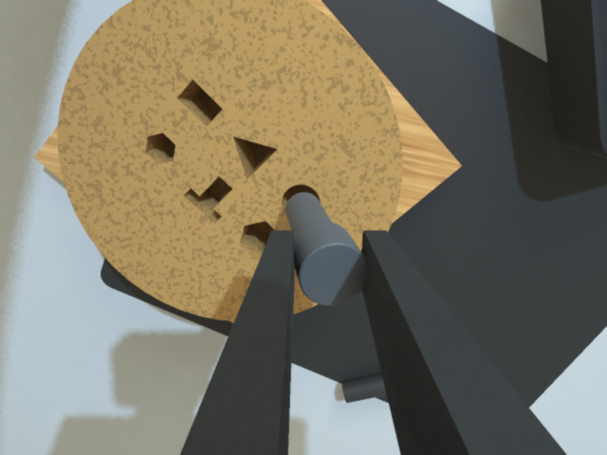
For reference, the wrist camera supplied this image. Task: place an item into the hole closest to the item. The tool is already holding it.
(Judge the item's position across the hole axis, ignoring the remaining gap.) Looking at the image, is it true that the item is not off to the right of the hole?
No

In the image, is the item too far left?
No

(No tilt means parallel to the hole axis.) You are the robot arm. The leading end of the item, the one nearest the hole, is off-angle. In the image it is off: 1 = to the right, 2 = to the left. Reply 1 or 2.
2

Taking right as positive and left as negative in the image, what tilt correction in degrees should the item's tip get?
12°
